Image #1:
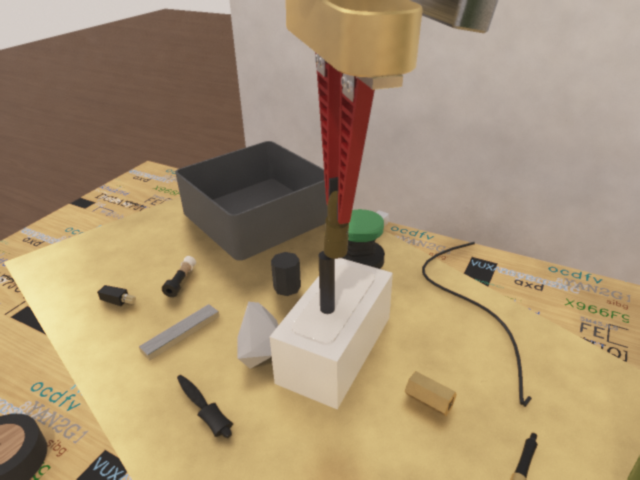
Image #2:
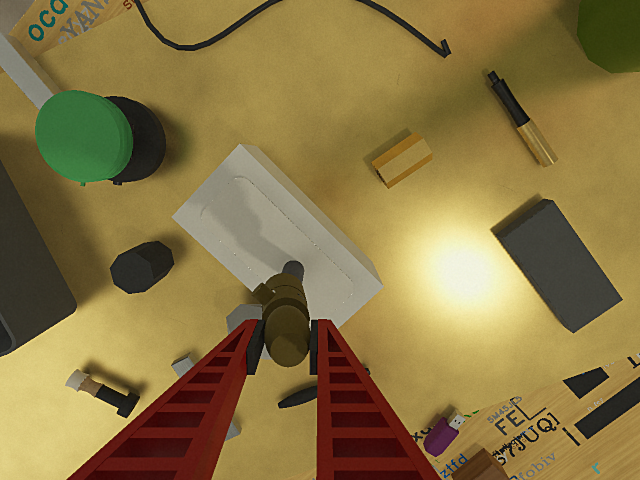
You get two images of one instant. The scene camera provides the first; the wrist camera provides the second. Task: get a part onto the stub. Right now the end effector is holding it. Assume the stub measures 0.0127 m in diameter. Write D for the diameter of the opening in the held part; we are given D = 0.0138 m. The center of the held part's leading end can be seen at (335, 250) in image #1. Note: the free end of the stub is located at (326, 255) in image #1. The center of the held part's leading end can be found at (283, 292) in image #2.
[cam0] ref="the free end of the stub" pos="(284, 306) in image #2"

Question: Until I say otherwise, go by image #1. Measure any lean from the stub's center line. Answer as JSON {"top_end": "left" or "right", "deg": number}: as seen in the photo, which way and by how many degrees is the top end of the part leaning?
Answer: {"top_end": "right", "deg": 3}
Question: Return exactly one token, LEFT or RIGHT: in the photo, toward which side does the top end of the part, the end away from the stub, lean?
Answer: RIGHT
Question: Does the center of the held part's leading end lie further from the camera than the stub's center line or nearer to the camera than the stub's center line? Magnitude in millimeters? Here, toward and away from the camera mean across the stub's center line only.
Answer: Further, 2.5 mm
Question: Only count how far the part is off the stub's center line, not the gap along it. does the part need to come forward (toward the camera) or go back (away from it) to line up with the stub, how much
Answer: forward, 2.5 mm
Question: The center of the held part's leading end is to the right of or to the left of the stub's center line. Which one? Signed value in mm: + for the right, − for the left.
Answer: 6.9
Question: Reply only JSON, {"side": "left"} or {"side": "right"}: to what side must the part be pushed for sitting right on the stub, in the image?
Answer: {"side": "left"}
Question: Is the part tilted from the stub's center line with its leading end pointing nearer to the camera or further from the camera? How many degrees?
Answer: Further, 7°
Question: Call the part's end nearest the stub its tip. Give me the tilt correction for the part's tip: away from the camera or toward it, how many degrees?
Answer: Toward the camera, 7°
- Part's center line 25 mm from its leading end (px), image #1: (337, 226)
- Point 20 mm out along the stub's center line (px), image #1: (326, 233)
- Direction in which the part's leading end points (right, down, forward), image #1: [-0.03, 0.75, 0.66]
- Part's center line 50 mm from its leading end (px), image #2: (288, 345)
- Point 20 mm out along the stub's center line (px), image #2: (279, 325)
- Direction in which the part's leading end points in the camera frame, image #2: [-0.13, -0.20, 0.97]
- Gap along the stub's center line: 2.2 mm
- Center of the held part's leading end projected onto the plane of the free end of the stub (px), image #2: (283, 290)
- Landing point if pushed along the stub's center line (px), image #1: (335, 253)
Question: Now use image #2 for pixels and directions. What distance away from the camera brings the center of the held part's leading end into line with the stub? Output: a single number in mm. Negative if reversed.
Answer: 7.0
